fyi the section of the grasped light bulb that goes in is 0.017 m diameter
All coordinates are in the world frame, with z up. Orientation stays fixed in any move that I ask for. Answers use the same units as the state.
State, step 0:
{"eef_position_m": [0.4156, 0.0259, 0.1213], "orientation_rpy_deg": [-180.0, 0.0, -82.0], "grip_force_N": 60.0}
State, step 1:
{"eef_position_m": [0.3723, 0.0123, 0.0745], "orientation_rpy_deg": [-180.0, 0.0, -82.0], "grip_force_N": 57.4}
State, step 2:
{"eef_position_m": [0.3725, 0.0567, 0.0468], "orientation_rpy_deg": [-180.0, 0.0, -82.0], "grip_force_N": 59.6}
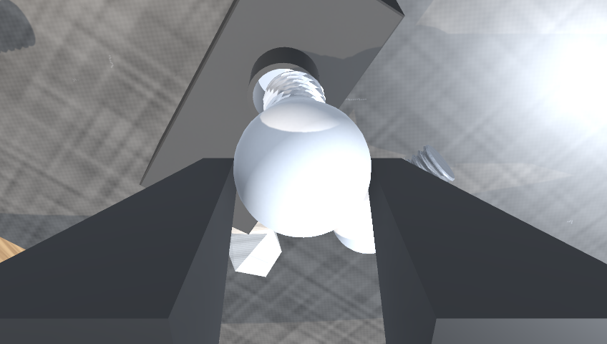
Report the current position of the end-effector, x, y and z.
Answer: [0.3725, 0.0567, 0.0468]
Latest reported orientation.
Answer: [-180.0, 0.0, -82.0]
